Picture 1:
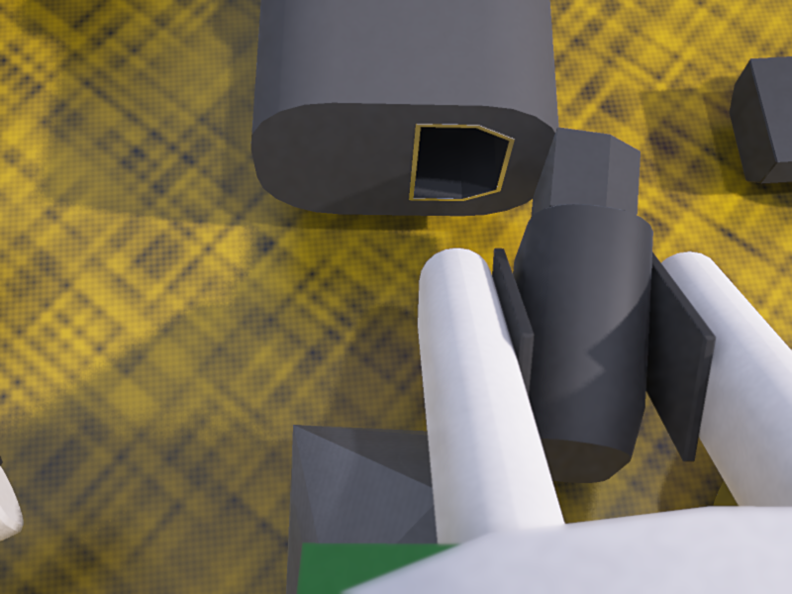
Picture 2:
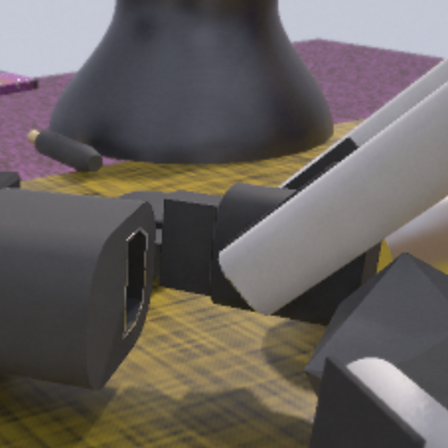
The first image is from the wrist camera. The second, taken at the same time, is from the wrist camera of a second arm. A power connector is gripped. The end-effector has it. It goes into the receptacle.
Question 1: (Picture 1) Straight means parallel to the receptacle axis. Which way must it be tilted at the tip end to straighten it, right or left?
left

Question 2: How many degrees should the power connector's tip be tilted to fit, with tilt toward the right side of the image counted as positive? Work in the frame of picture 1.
-7.8°

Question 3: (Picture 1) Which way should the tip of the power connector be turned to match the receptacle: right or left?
Left

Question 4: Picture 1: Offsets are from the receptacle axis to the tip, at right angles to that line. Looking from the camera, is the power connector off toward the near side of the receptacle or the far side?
Near side

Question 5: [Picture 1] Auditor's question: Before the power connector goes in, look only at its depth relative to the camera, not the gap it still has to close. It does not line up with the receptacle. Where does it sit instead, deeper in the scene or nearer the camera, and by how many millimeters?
Nearer the camera, 1.0 mm

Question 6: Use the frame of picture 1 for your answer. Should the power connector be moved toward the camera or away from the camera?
away from the camera

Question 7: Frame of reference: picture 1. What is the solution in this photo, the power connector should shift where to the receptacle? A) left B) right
A

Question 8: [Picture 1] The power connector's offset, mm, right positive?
17.9 mm
